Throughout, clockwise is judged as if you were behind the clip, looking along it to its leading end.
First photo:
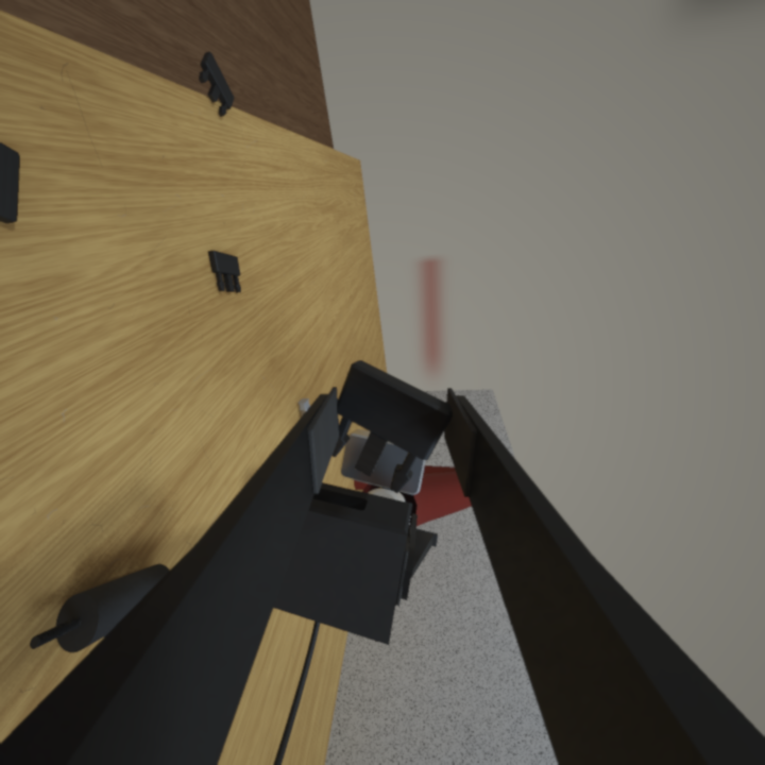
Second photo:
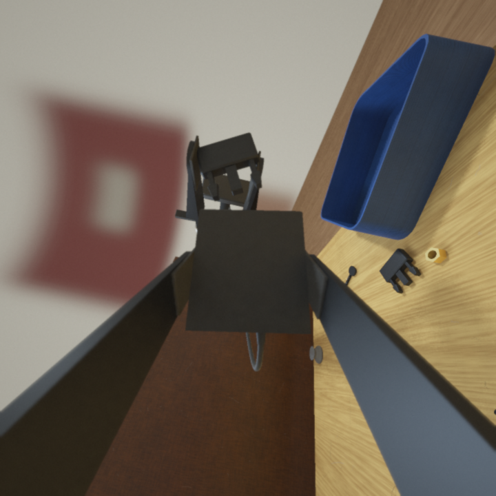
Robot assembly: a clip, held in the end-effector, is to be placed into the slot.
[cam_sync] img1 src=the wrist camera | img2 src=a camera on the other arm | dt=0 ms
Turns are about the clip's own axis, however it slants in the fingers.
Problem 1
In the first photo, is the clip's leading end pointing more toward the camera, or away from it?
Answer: away
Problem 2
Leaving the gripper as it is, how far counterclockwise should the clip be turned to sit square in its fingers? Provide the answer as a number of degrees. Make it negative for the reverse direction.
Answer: 17
